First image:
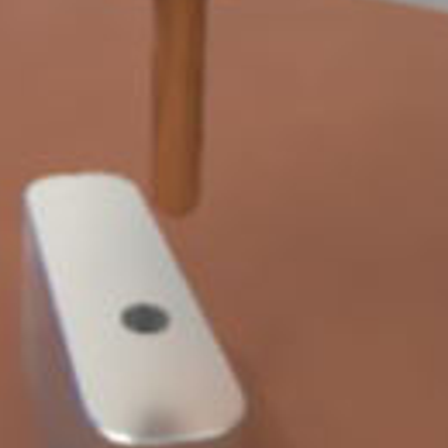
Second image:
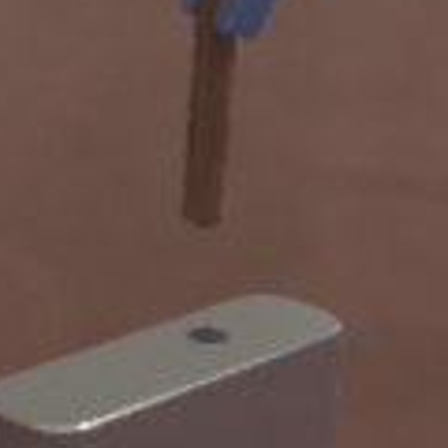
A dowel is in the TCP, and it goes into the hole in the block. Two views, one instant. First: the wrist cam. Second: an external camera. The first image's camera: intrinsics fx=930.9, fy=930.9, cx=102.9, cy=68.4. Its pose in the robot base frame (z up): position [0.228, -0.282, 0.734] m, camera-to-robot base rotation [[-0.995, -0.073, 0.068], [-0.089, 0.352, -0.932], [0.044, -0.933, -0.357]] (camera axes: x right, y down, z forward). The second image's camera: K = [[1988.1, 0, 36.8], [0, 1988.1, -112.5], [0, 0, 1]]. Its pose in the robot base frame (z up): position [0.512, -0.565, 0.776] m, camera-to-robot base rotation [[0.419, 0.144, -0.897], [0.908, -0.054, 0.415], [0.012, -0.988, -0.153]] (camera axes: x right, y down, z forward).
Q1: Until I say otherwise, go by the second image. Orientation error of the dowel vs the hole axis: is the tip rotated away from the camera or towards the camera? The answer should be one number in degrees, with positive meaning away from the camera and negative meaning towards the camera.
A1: 2
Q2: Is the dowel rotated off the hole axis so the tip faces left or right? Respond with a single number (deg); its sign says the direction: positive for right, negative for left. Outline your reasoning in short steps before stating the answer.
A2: Tip at (201, 222)
30 mm back along its center line: (213, 53)
If it were straight, that would be at (205, 51)
The difference has a component of 8.4 px right
At about 5.93 px/mm, that's 8.4 / 5.93 = 1.4 mm
Its tail end leans asin(1.4 / 30) = 3° that way, so its tip points left
So: -3
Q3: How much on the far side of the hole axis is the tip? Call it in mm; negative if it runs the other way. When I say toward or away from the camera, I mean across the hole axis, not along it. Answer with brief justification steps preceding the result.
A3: The second image: tip at (201, 222), hole at (207, 335)
The first image: tip at (175, 208), hole at (145, 318)
Let g be the gap along the axis, d the offset away from the second image's camera, and s the offset to the right in the second image
s ≈ -1.6 mm
In the second image it looks 19.0 mm out along the axis: 0.93 g + 0.36 d = 19.0
In the first image it looks 3.2 mm across the axis (right is positive): 0.86 d - 0.5 s = 3.2
Solving: g = 19.3 mm, d = 2.8 mm
So: 2.8
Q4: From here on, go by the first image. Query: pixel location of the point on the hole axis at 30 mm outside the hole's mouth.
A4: (158, 140)
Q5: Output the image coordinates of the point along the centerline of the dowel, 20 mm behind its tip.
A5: (178, 81)
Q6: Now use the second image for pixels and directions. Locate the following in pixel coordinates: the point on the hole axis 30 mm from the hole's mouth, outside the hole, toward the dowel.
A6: (212, 166)
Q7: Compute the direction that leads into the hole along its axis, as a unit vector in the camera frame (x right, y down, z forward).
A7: [-0.01, 0.99, 0.15]
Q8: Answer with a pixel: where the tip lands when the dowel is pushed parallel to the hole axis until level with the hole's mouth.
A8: (198, 329)
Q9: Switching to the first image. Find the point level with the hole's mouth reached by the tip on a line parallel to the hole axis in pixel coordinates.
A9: (166, 320)
